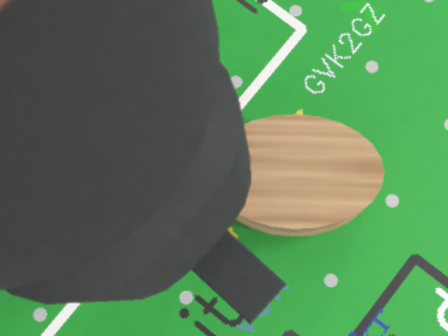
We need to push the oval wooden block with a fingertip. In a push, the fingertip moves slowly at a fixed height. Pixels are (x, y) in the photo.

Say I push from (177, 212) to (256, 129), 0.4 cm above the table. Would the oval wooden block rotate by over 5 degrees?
Yes.
